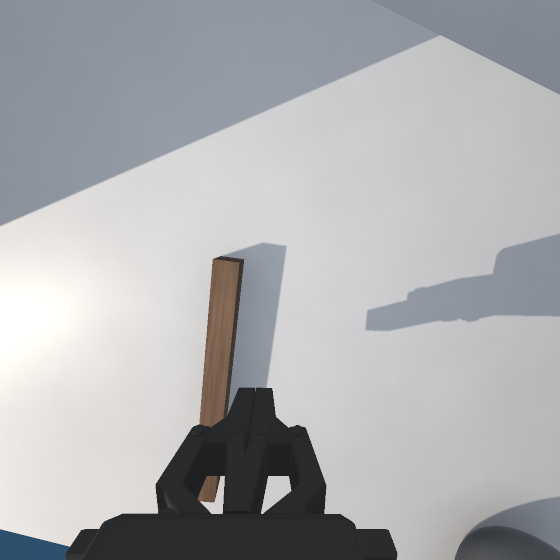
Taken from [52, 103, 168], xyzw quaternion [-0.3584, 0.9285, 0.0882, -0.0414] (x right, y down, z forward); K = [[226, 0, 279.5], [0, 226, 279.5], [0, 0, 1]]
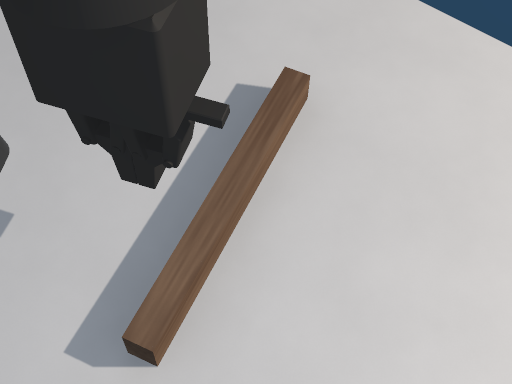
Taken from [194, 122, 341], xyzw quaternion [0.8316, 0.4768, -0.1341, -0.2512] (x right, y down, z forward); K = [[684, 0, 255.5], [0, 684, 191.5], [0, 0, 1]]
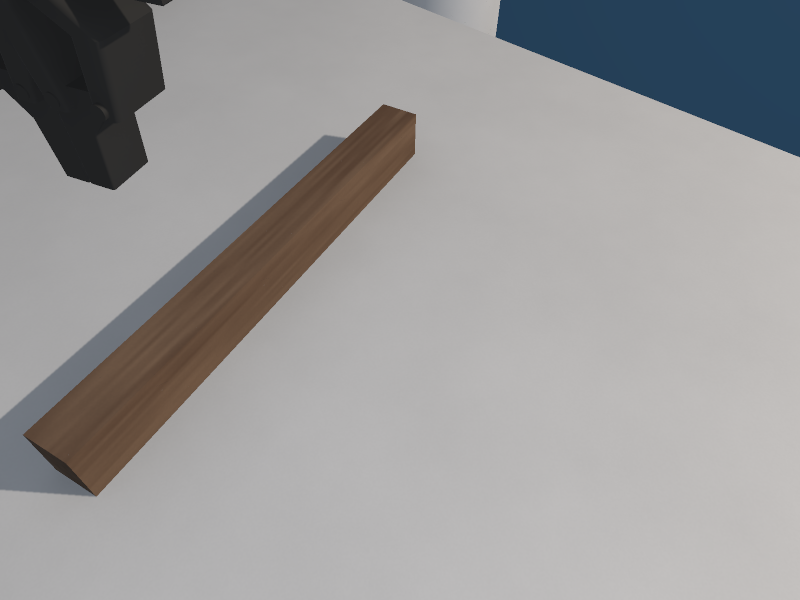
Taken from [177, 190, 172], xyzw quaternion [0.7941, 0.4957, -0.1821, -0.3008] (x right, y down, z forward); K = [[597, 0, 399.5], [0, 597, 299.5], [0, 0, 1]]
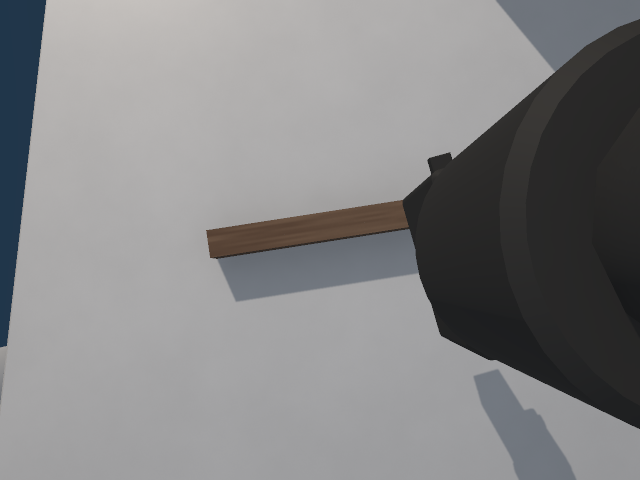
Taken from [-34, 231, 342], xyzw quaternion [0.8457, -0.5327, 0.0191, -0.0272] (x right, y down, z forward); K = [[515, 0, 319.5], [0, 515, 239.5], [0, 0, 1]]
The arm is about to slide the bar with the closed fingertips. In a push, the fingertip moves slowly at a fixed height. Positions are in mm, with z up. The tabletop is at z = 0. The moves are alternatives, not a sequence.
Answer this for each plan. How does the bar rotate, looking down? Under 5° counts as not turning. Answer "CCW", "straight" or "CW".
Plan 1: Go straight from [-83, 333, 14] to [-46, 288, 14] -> straight
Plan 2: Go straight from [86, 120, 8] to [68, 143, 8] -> straight
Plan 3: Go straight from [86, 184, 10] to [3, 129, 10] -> CW
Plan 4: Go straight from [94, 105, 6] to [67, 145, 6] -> straight
